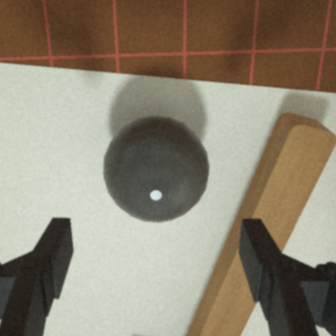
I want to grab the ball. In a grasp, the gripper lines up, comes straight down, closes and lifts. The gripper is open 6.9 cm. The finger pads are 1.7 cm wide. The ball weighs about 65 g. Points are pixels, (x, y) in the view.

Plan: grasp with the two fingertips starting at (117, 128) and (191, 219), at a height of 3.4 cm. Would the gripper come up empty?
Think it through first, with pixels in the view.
Way in: clear.
The fingers overlap it by 2.5 cm from their tips.
Width at the pads: 5.7 cm
Once gripped, the pads press on it about 10° from head-on.
Weight: about 65 g
Center of mass: (155, 168), 0.1 cm horizontally from the middle of where it's gripped
The pads can hold that.
Answer: No
